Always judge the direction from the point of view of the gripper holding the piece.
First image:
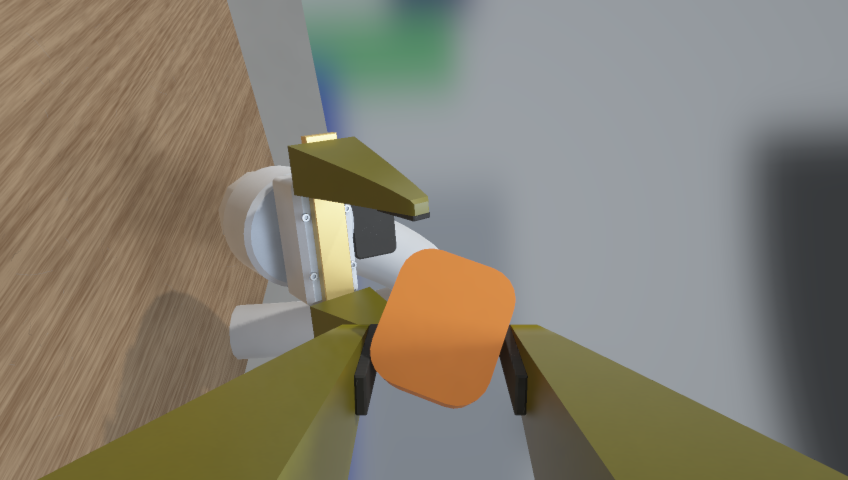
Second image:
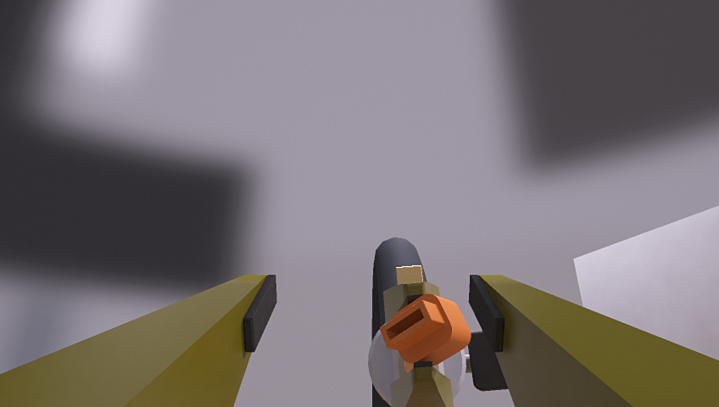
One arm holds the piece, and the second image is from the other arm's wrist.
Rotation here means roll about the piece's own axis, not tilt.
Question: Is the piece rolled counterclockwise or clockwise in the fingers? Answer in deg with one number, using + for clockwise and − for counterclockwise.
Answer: +20
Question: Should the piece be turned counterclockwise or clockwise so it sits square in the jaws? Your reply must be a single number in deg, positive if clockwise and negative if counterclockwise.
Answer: -20
